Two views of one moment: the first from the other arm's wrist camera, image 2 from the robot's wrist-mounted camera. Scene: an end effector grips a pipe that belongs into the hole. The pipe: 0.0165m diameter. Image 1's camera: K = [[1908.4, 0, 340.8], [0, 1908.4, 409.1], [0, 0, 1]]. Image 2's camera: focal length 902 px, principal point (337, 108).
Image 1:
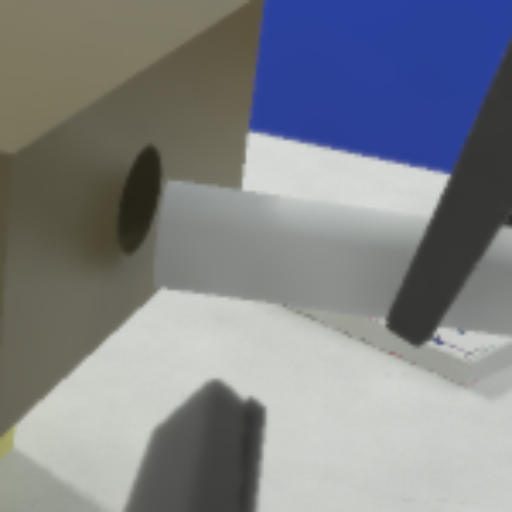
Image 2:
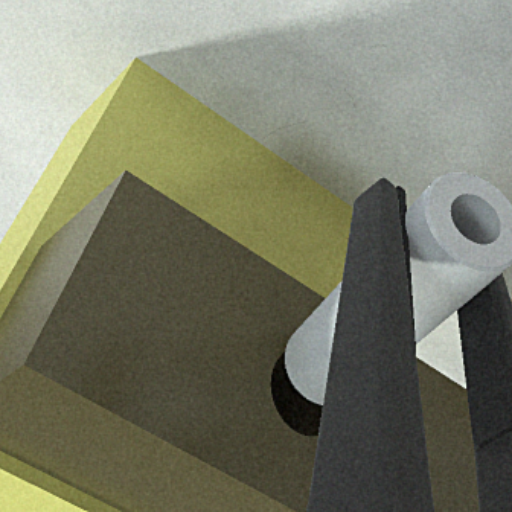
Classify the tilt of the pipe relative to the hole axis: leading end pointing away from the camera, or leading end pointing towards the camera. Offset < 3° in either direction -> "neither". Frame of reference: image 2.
away
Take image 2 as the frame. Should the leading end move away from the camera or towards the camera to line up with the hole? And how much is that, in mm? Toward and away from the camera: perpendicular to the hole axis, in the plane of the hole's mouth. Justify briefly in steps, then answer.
Image 2: leading end at (324, 363), hole at (307, 390)
Image 1: leading end at (161, 233), hole at (140, 200)
Let g be the gap along the axis, d the offset away from image 2's camera, and s the offset downward in image 2
s ≈ -3.4 mm
In image 2 it looks 4.8 mm out along the axis: 0.62 g + 0.78 d + 0.01 s = 4.8
In image 1 it looks 4.4 mm out along the axis: 0.95 g - 0.12 d - 0.3 s = 4.4
Solving: g = 3.9 mm, d = 3.1 mm
Answer: towards, 3.1 mm
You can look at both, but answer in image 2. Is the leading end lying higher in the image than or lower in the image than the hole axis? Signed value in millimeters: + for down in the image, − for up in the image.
-3.4
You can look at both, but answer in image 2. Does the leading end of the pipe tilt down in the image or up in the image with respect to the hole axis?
down
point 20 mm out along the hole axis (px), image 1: (263, 230)
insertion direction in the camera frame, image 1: [-0.95, -0.25, 0.20]
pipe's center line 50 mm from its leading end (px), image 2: (449, 243)
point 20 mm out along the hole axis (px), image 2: (373, 363)
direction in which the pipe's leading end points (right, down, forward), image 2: [-0.39, 0.57, 0.72]
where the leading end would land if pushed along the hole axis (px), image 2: (313, 368)
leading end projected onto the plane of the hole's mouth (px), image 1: (137, 227)
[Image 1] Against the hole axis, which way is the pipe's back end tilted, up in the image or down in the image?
up
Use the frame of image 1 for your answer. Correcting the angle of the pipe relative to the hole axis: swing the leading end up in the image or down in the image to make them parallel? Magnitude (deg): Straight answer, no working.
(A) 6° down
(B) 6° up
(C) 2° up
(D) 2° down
B
